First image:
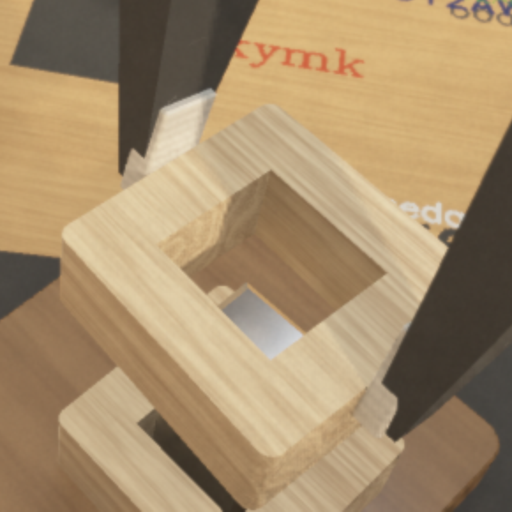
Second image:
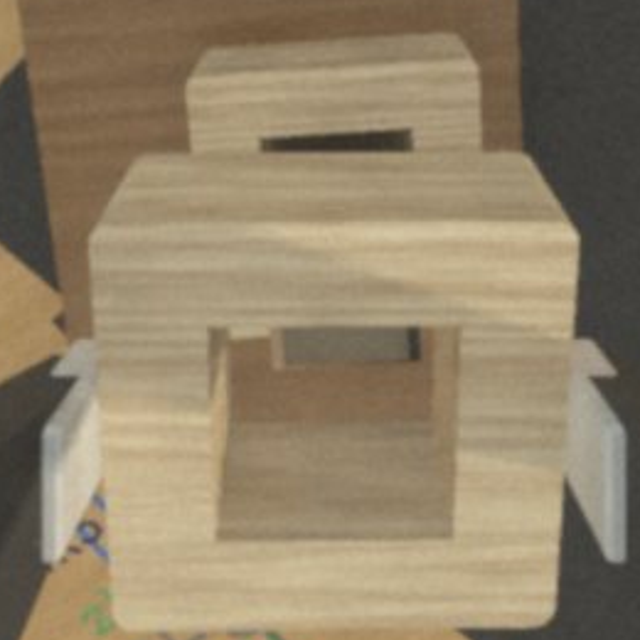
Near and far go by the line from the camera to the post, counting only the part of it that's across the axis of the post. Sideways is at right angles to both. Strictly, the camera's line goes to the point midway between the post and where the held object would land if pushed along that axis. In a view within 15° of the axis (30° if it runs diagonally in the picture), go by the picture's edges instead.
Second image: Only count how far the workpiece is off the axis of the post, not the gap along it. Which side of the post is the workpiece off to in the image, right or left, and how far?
Left, 1 mm
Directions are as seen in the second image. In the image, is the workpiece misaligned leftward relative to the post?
Yes
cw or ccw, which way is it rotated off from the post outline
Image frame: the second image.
cw
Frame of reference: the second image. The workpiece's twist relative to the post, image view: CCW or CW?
CW
